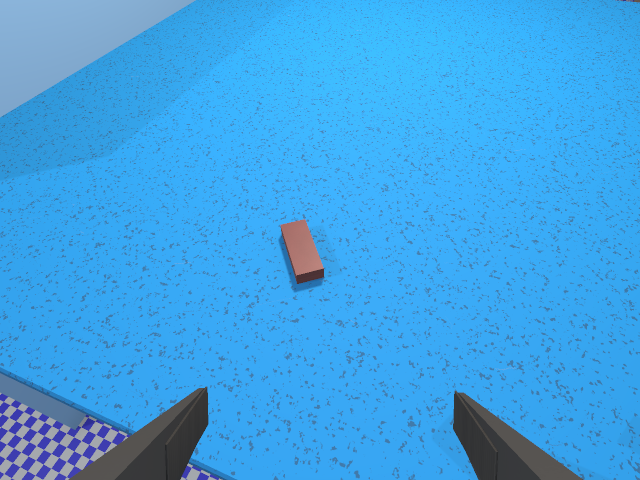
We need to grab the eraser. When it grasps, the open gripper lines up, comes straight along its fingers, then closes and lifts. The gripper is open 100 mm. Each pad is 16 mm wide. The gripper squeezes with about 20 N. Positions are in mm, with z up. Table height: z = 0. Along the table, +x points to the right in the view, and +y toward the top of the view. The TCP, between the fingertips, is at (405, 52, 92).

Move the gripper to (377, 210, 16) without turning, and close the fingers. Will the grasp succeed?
Yes

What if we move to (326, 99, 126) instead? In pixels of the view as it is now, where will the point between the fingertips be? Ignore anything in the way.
(141, 268)

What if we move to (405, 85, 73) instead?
(328, 350)
